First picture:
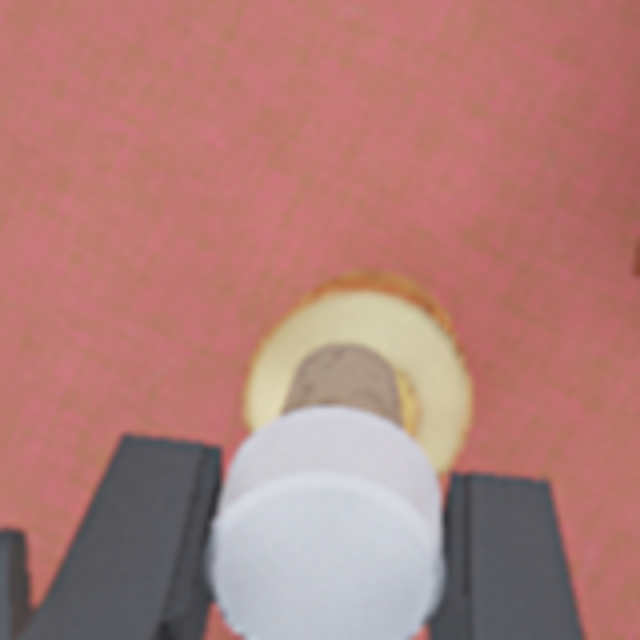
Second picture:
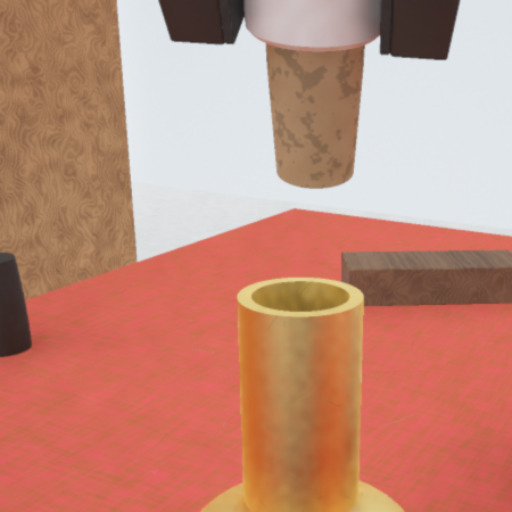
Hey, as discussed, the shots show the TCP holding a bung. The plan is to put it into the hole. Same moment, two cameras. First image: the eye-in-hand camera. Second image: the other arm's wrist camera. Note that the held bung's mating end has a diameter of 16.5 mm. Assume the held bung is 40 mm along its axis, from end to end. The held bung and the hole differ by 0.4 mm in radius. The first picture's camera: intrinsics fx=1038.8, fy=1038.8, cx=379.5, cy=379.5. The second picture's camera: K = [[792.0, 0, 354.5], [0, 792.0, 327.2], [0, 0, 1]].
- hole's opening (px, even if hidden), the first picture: (340, 466)
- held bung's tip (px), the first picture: (345, 391)
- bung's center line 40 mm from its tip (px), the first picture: (323, 580)
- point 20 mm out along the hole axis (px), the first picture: (330, 503)
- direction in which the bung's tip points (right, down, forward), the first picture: [0.02, -0.44, 0.90]
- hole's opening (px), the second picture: (300, 295)
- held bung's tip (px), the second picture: (315, 171)
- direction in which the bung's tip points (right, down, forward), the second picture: [-0.03, 0.80, 0.60]
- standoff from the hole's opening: 19 mm
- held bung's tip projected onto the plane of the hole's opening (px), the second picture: (314, 271)
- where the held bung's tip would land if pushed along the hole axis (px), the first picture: (353, 367)

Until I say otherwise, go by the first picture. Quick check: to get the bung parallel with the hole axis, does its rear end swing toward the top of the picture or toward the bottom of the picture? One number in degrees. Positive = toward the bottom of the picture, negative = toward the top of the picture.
-17

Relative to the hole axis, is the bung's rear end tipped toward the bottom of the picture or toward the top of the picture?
down

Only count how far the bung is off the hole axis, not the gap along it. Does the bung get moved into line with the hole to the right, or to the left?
left

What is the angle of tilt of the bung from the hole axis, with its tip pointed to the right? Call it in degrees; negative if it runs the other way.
0

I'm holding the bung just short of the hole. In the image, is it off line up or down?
up

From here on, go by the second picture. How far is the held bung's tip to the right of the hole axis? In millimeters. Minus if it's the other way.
3

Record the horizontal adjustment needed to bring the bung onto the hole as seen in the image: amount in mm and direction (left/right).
3 mm left
